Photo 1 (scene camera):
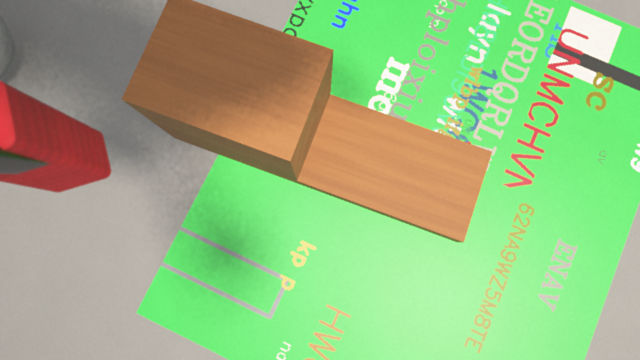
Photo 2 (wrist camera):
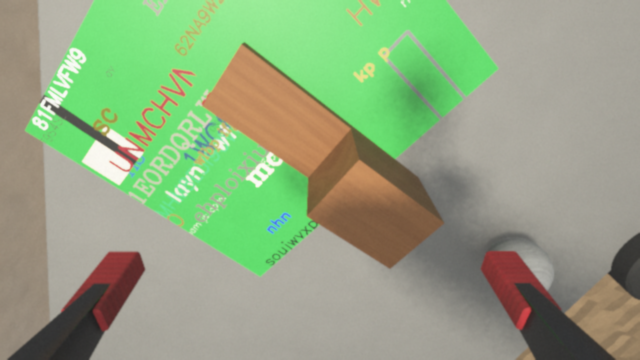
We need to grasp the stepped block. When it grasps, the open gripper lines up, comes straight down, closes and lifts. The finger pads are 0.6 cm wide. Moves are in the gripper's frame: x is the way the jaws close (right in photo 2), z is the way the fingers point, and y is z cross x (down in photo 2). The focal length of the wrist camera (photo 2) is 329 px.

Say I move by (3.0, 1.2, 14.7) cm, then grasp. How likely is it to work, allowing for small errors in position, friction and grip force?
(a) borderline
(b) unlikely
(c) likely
b

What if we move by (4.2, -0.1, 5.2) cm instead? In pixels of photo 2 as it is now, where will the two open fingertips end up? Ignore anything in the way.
(288, 178) and (523, 179)

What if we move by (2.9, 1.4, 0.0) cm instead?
(241, 291) and (557, 290)

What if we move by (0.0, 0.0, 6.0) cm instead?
(201, 171) and (426, 172)

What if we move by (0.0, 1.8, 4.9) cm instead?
(200, 217) and (427, 217)
